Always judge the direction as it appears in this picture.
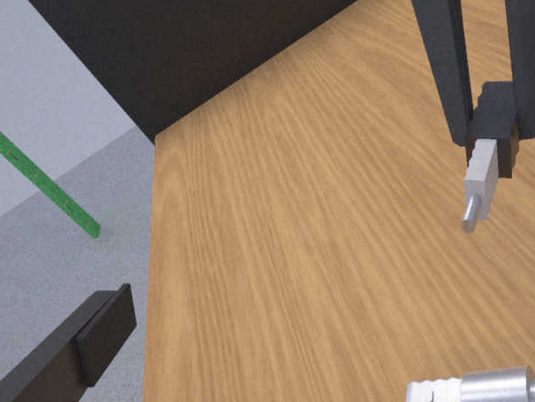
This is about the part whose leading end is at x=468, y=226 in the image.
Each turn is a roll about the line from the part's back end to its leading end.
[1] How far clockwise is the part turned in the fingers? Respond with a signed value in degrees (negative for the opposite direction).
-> 10
